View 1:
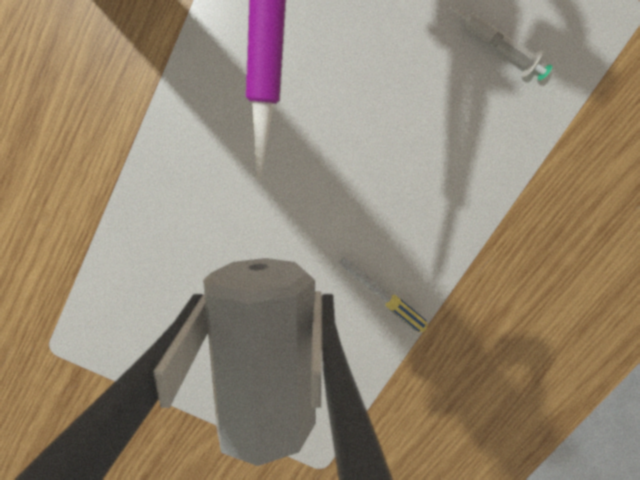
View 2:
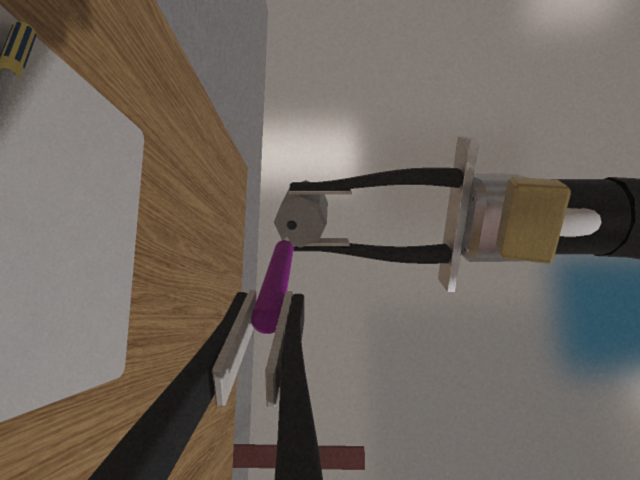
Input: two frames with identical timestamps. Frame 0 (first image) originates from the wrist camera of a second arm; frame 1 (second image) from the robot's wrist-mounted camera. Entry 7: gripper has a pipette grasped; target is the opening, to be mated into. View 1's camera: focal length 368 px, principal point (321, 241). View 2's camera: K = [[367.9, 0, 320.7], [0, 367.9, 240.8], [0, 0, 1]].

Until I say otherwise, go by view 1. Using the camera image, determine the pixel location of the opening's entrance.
(258, 266)
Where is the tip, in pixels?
(259, 179)
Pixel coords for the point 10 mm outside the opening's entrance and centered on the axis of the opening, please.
(257, 236)
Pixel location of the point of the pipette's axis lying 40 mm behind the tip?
(266, 27)
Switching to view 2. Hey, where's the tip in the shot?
(287, 237)
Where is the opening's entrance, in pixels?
(291, 225)
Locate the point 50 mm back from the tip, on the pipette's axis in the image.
(279, 267)
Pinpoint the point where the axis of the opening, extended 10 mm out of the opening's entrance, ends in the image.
(290, 230)
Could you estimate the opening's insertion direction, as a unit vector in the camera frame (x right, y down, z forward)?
[0.03, -0.35, 0.93]
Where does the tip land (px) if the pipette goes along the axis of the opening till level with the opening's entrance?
(292, 223)
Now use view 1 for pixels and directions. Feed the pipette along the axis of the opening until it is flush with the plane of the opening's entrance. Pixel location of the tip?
(263, 267)
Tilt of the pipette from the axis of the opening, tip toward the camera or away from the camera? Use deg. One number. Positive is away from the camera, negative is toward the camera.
4.1
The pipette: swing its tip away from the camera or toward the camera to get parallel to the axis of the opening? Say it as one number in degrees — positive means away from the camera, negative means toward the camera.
-4.1
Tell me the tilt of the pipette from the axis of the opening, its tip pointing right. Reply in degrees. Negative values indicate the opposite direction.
-5.1
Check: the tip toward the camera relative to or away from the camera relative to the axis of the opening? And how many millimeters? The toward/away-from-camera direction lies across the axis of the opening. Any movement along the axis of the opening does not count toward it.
Toward, 0.4 mm
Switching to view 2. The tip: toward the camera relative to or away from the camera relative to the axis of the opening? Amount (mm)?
Toward, 1.4 mm
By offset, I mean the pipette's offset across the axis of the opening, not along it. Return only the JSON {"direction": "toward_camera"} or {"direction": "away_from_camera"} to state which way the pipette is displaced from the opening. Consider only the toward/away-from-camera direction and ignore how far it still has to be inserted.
{"direction": "toward_camera"}
